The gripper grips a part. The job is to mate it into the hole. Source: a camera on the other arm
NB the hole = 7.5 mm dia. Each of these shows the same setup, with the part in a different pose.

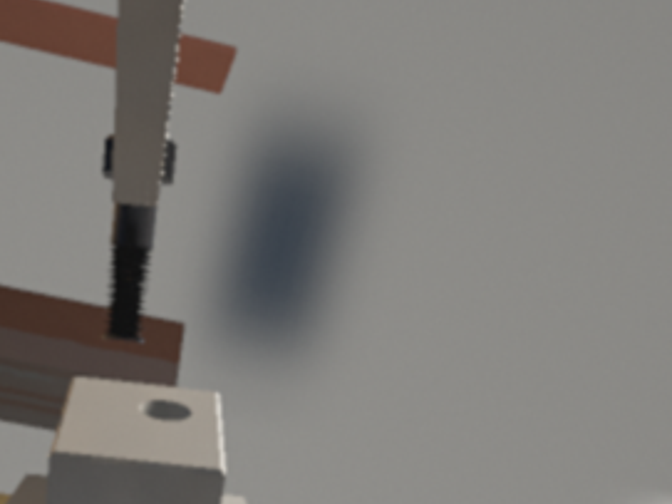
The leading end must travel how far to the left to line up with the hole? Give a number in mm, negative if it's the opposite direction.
-7.0

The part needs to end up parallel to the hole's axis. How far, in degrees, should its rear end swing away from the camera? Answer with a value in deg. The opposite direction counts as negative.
-18
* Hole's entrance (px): [165, 410]
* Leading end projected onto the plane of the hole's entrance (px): [116, 404]

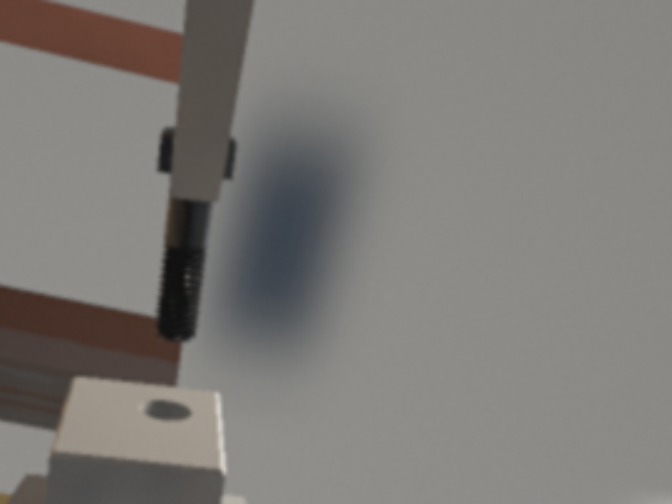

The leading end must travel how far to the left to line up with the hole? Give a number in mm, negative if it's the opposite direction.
0.0

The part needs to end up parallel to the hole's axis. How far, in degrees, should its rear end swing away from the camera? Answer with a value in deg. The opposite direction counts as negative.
0
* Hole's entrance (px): [165, 410]
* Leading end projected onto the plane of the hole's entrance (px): [165, 410]

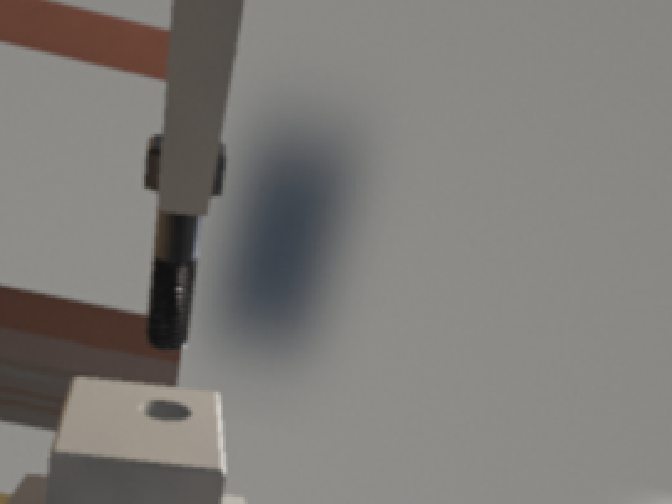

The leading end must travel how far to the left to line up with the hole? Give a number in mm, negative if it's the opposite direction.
-1.0

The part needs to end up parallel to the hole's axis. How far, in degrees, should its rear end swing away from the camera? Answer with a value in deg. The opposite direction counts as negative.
9
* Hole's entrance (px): [165, 410]
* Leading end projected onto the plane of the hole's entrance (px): [157, 413]

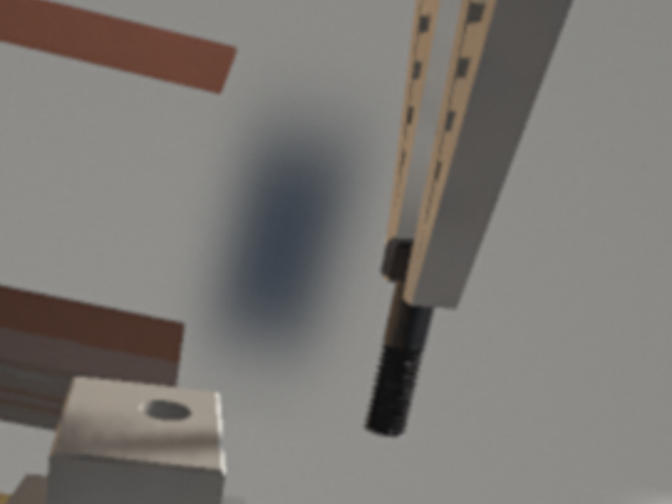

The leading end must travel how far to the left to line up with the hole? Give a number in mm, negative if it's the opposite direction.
30.7

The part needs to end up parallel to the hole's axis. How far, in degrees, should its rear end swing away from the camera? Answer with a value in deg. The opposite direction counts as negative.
-6
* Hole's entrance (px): [165, 410]
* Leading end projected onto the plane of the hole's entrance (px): [383, 434]

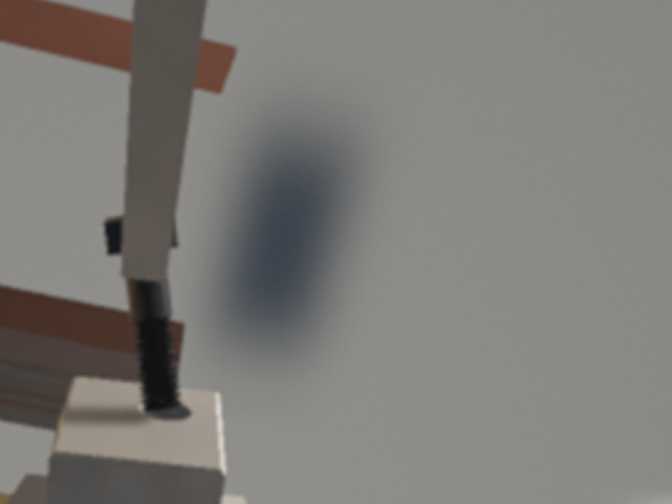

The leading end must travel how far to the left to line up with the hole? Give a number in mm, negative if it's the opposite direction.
-0.5

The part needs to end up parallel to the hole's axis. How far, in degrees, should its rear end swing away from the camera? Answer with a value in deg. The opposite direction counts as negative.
-14
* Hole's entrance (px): [165, 410]
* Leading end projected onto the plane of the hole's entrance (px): [161, 415]

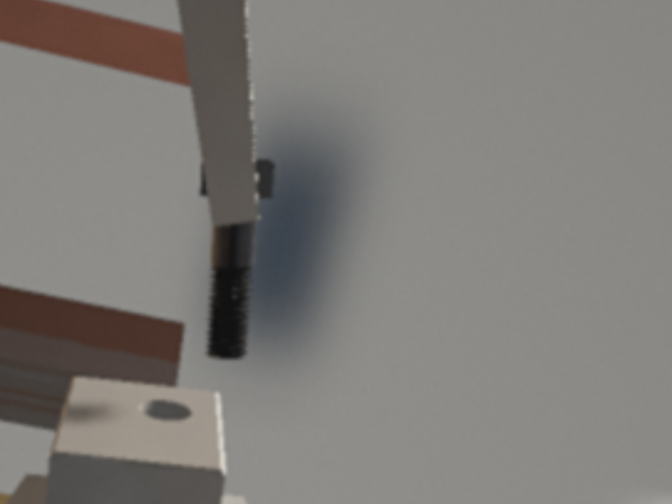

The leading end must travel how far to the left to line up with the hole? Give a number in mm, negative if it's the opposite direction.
7.4

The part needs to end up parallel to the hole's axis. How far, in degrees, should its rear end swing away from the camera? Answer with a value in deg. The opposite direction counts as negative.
-7
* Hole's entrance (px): [165, 410]
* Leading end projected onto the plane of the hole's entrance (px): [218, 408]

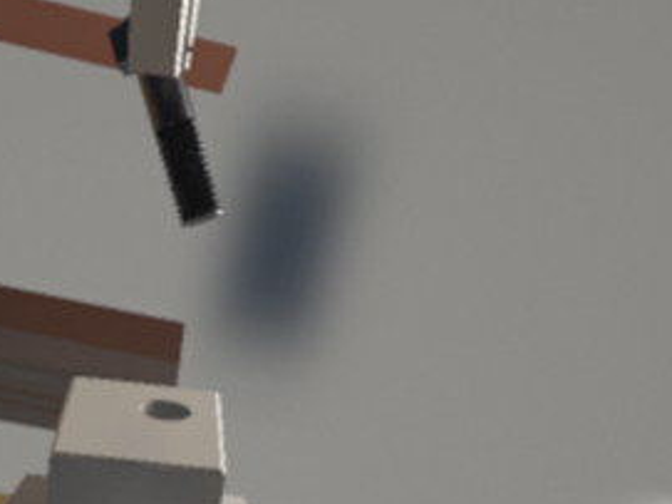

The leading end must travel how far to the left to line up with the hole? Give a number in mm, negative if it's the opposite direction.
1.7

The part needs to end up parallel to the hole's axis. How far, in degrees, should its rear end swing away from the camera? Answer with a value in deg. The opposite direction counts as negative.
-20
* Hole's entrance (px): [165, 410]
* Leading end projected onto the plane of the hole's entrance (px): [178, 402]

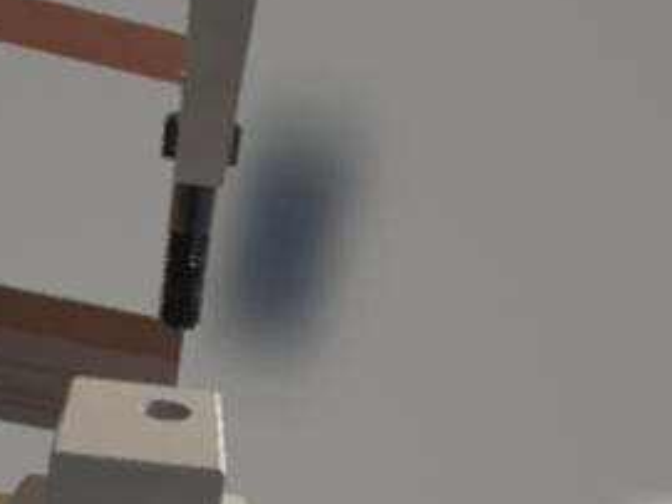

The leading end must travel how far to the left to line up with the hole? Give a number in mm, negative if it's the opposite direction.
0.3

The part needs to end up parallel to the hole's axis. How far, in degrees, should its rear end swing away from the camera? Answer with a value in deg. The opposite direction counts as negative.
0
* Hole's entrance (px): [165, 410]
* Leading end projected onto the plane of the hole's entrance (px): [167, 410]
